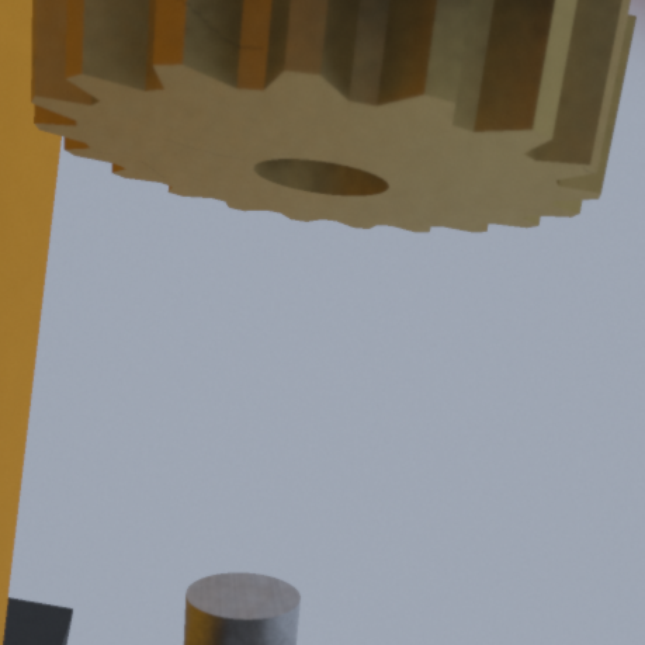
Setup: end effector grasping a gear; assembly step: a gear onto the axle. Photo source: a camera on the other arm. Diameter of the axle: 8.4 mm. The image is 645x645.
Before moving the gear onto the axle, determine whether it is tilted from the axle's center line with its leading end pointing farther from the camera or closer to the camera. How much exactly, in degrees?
1° closer
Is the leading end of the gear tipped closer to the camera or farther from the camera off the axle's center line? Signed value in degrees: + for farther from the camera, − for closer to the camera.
-1
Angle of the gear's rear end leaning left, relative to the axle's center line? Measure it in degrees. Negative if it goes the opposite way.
-1
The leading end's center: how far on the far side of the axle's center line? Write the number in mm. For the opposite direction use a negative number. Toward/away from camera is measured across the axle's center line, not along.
0.2
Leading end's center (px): [321, 179]
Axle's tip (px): [244, 594]
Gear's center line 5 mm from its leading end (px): [331, 91]
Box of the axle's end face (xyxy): [186, 572, 300, 619]
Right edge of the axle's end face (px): [300, 597]
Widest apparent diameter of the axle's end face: 114 px
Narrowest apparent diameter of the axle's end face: 46 px
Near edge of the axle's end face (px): [240, 619]
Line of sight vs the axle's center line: 66°
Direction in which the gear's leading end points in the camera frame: [-0.12, 0.97, 0.23]
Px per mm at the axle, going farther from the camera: 5.6
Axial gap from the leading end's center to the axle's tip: 28.5 mm
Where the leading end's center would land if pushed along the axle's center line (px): [285, 595]
